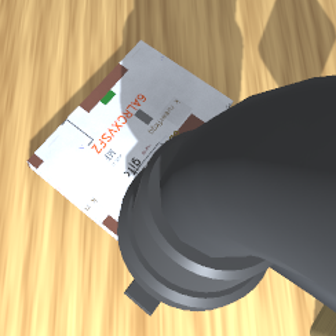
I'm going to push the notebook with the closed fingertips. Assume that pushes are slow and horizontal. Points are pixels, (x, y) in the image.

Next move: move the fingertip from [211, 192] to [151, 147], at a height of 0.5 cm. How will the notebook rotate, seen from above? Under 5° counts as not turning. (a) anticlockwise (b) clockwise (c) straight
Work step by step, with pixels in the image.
In the image, it goes mostly left.
The center of mass is at [132, 133].
The push's line passes through the center of mass.
Pushing left, through the center of mass, slides it with almost no turn.
Answer: c
